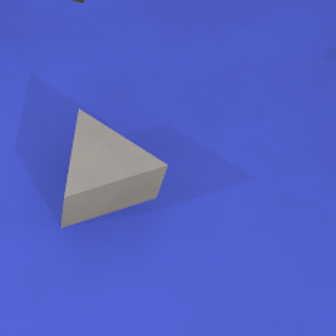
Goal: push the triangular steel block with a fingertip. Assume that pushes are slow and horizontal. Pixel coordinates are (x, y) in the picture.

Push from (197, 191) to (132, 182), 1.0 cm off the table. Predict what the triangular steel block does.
It slides along with almost no turn.
